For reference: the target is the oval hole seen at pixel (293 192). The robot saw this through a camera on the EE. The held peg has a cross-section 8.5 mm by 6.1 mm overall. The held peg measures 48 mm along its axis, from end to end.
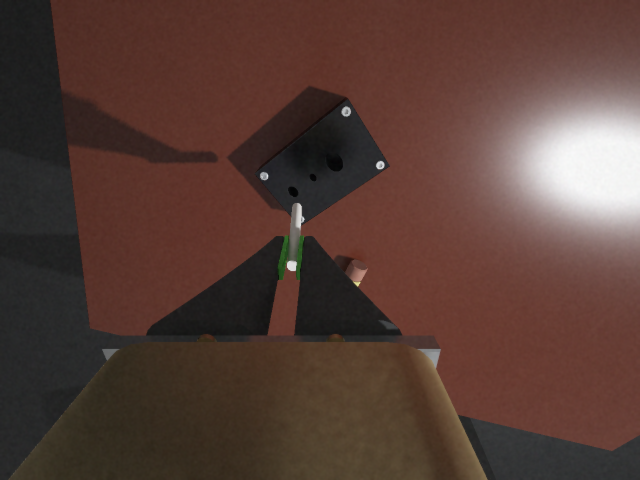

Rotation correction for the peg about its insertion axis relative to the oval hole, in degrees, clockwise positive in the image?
-37
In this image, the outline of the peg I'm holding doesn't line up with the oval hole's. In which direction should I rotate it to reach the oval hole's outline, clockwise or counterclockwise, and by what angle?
Counterclockwise, 37°.
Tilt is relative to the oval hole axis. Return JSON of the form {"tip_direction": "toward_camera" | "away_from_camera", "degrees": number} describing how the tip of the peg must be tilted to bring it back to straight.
{"tip_direction": "away_from_camera", "degrees": 14}
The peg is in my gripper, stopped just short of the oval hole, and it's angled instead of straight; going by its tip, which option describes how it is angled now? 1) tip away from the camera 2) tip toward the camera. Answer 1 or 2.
2
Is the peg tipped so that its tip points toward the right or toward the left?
Its tip points toward the left.
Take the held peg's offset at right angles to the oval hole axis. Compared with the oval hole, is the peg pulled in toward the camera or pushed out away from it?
Pulled in
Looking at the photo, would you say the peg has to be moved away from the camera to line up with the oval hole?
Yes
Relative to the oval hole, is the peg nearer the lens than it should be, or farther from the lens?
Nearer
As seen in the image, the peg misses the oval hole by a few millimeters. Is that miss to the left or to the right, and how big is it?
To the right, 6 mm
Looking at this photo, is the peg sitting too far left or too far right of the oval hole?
It's sitting too far right.
